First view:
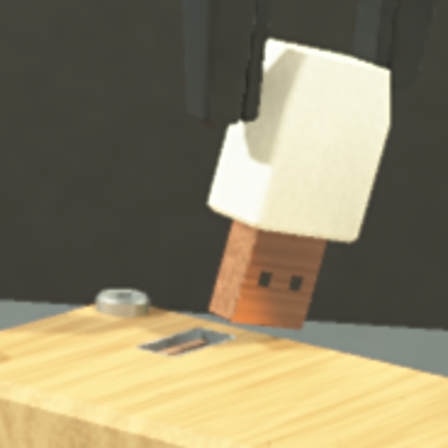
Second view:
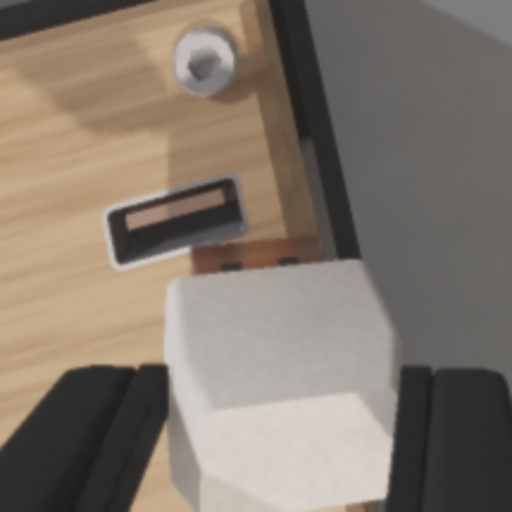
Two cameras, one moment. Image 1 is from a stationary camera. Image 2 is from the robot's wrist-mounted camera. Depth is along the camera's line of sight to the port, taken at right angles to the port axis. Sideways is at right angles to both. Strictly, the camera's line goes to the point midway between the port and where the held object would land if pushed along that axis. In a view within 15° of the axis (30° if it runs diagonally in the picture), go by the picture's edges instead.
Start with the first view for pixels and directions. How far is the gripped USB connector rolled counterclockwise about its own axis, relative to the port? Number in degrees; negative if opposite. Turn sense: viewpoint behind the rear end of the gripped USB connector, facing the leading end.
-14.3
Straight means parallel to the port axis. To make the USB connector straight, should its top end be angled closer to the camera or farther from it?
It should be angled closer to the camera.
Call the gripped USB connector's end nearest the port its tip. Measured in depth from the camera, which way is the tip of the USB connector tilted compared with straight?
Toward the camera
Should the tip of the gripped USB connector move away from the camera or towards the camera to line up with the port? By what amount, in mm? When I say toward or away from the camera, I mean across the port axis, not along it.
Towards, 2.8 mm
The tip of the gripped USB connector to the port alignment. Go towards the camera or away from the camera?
Towards
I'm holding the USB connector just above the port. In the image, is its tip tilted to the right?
No
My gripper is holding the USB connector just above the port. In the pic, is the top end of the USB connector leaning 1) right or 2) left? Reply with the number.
1
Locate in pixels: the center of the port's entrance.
[186, 342]
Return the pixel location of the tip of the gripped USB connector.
[255, 321]
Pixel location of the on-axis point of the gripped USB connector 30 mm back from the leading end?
[323, 78]
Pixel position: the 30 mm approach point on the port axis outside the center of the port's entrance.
[201, 92]
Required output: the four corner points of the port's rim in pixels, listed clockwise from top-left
[137, 347], [199, 328], [234, 337], [173, 356]
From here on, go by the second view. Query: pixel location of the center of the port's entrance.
[175, 221]
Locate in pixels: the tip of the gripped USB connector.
[252, 263]
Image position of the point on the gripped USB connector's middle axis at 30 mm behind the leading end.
[295, 434]
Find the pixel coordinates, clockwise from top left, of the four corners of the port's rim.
[105, 211], [233, 176], [245, 230], [116, 266]
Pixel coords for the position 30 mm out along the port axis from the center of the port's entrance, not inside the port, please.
[110, 351]
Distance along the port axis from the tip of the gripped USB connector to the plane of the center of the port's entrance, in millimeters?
2.4 mm
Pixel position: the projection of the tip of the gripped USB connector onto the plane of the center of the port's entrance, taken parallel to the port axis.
[255, 255]
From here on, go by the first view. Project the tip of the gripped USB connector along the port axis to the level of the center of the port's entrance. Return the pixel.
[254, 340]
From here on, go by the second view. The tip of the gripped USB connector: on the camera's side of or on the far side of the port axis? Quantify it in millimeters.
Far side, 0.3 mm
